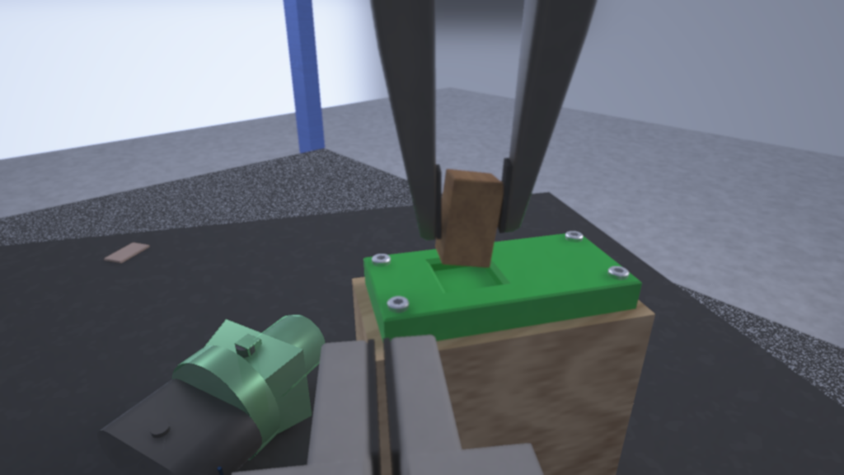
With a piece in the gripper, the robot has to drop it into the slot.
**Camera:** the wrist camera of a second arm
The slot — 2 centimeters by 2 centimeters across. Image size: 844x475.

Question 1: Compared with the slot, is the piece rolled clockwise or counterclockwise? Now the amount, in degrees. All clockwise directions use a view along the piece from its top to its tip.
clockwise, 9°

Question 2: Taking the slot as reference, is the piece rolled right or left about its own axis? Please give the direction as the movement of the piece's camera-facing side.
left

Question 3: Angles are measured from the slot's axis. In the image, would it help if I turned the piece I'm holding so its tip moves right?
Yes

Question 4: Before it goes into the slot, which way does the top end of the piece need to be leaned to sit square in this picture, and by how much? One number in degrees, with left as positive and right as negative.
6°

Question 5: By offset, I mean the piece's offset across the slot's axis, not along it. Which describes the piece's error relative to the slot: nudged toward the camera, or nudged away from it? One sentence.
It's nudged toward the camera.

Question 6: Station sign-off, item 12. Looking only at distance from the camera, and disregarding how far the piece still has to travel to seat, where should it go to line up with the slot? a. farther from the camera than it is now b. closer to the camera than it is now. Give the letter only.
a

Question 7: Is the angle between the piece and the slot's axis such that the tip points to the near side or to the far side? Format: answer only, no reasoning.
near side

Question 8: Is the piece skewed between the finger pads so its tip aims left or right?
left

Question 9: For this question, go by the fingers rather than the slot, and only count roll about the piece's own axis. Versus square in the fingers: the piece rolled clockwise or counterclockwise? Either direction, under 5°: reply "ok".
ok
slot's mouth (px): [465, 270]
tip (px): [461, 257]
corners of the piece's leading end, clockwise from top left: [436, 248], [478, 251], [488, 267], [442, 264]
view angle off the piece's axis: 70°
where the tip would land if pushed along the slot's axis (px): [459, 296]
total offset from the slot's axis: 16 mm
